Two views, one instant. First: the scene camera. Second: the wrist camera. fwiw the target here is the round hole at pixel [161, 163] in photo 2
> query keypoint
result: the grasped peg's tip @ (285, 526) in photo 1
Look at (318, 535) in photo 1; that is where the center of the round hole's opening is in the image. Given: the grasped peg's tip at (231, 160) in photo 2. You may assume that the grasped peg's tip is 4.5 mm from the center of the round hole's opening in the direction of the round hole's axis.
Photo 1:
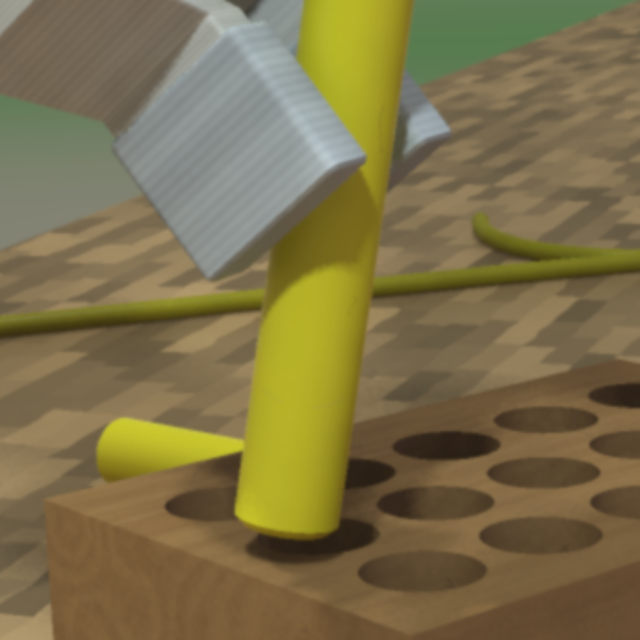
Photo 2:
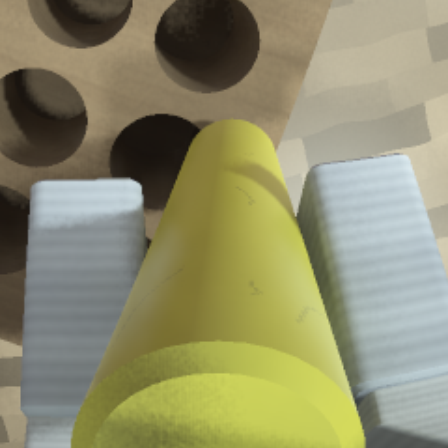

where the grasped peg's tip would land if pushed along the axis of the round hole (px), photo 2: (228, 152)
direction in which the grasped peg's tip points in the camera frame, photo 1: [-0.15, 0.97, 0.21]
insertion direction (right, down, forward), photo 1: [0.02, 0.96, 0.27]
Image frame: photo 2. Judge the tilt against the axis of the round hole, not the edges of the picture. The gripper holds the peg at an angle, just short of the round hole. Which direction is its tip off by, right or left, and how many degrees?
Right, 6 degrees
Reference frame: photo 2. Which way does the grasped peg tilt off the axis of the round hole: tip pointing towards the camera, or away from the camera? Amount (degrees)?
away, 9°
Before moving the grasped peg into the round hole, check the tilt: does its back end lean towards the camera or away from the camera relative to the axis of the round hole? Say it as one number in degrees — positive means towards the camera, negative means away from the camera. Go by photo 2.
+9
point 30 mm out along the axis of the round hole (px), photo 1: (310, 317)
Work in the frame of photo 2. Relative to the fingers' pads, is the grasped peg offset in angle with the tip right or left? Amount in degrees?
right, 7°
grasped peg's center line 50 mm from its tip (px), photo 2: (227, 257)
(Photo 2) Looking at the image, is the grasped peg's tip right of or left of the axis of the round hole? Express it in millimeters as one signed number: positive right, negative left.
+10.5
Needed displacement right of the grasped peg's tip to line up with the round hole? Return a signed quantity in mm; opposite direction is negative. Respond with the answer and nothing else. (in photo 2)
-10.5
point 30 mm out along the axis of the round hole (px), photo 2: (171, 234)
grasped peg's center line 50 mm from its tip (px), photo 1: (338, 143)
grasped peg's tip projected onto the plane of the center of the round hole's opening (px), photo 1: (286, 559)
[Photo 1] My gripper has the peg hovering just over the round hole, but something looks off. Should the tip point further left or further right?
Further right.
